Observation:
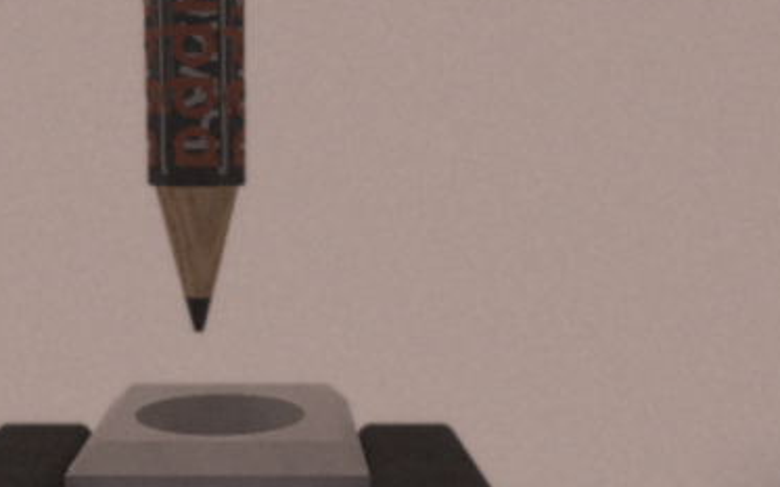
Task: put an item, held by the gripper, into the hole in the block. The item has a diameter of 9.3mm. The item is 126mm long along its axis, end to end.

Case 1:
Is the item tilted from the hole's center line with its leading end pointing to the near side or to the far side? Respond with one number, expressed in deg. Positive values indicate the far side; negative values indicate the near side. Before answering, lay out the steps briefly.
If it were straight, the item would be seen about 80° from end-on
It's seen about 81° from end-on
Its back end leans 81 - 80 = 1° to the far side, so its leading end points to the near side
Final answer: -1

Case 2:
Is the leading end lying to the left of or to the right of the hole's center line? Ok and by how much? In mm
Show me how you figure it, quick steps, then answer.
Leading end at (198, 331), hole at (220, 413)
Gap along the axis ≈ 8.8 mm
Pushed straight in, it lands at (200, 418)
Its miss has a component of 20.2 px left
Scale that way ≈ 9.95 px/mm
Offset = 20.2 / 9.95 = 2.0 mm
Final answer: Left, 2.0 mm

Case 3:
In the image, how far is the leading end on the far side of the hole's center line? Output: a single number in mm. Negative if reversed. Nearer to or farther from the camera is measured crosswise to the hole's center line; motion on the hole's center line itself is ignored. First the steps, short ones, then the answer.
Leading end at (198, 331), hole at (220, 413)
Gap along the axis ≈ 8.8 mm
Pushed straight in, it lands at (200, 418)
Its miss has a component of 5.3 px to the near side
Scale that way ≈ 2.45 px/mm
Offset = 5.3 / 2.45 = 2.2 mm
Final answer: -2.2

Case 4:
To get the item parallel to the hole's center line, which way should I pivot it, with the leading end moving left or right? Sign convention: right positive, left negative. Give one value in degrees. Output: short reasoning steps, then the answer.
Leading end at (198, 331)
20 mm back along its center line: (195, 122)
If it were straight, that would be at (195, 122)
The difference has a component of 0.1 px right
At about 10.65 px/mm, that's 0.1 / 10.65 = 0.0 mm
Its back end leans asin(0.0 / 20) = 0° that way
Final answer: 0
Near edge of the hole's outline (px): (221, 435)
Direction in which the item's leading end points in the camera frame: [0.00, 0.98, 0.19]
